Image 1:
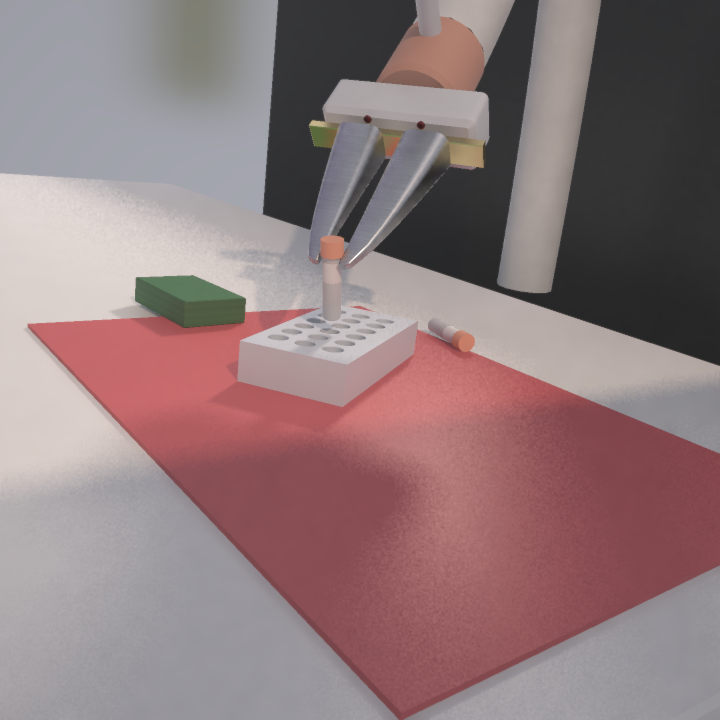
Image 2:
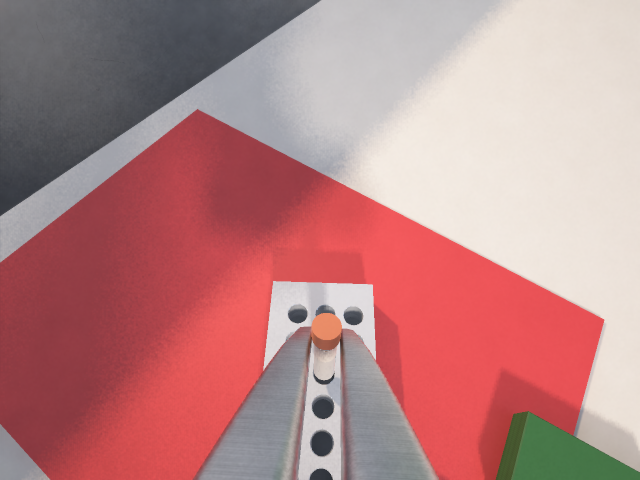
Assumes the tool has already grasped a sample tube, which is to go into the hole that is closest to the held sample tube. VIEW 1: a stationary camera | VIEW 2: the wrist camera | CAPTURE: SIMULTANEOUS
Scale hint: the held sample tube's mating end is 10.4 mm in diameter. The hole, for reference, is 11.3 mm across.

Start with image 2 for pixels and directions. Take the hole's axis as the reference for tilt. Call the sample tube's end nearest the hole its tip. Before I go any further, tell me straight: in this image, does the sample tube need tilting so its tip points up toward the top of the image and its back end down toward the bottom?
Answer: Yes
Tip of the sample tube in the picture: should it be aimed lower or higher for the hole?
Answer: higher
